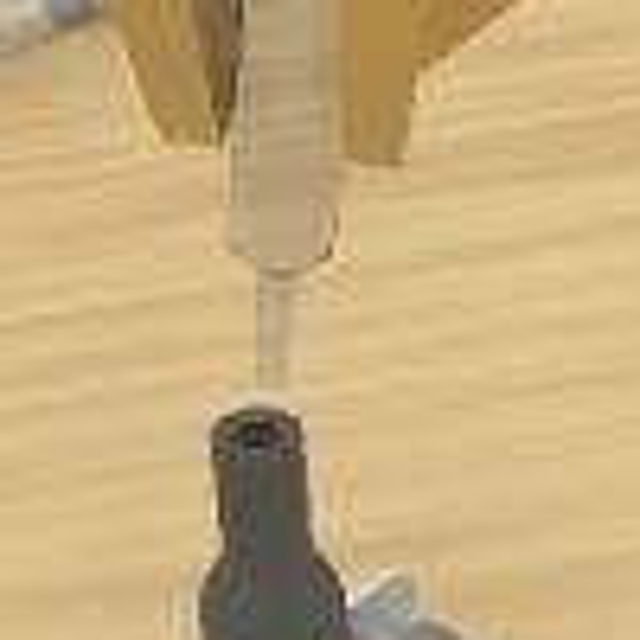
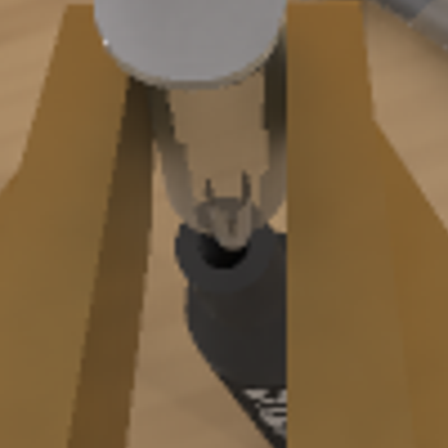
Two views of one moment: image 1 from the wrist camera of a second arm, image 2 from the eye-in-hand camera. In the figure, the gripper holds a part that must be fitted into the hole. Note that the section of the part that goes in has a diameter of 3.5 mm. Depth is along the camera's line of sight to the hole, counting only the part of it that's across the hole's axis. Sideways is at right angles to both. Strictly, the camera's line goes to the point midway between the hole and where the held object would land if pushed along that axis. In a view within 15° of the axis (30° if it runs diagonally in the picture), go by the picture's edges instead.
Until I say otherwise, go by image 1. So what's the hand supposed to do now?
Tilt the part's top 7° left, pivoting on its tip. Shift the part 2 mm left and 1 mm away from the camera. Then guide it straight in.
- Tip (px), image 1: (271, 377)
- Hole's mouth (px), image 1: (256, 434)
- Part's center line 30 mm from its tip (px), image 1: (294, 63)
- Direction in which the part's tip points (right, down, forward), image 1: [-0.10, 0.71, 0.69]
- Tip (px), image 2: (232, 231)
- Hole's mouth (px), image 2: (223, 244)
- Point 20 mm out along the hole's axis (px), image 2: (178, 168)
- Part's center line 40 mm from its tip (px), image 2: (212, 46)
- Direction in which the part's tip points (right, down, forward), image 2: [0.02, 0.41, 0.91]
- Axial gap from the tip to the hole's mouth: 7 mm
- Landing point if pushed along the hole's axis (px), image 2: (245, 254)
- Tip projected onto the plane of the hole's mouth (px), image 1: (276, 441)
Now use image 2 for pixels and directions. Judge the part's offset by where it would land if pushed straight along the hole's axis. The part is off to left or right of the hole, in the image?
Right
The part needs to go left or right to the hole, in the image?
Left
